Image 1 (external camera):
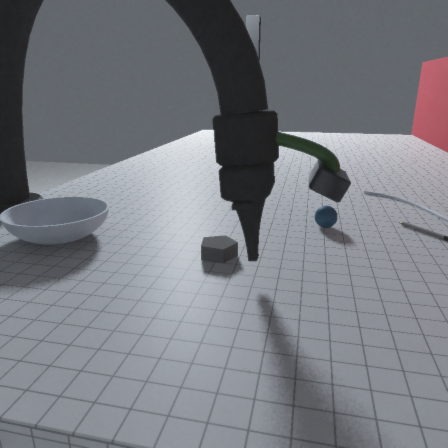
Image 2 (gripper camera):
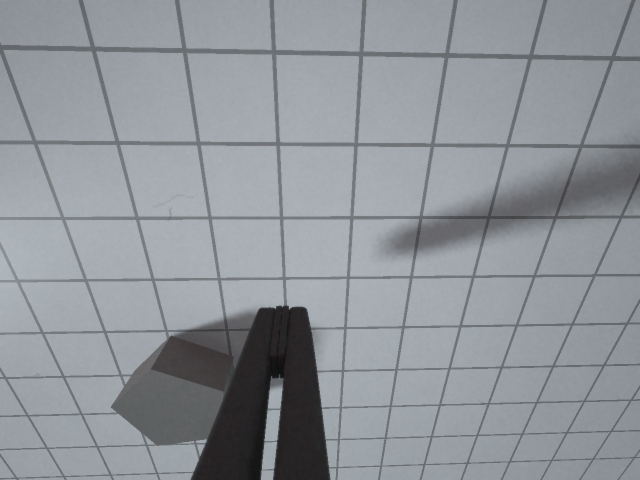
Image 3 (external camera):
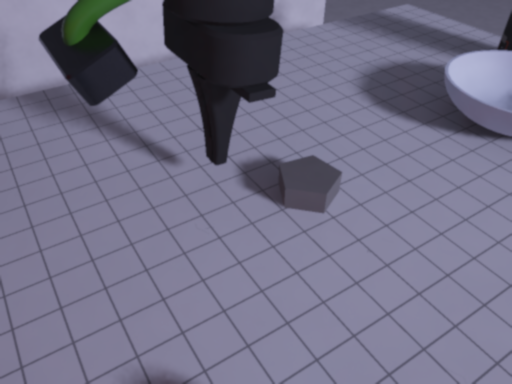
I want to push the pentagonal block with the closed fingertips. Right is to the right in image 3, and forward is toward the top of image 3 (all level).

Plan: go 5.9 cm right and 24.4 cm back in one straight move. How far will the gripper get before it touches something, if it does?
About 19.9 cm
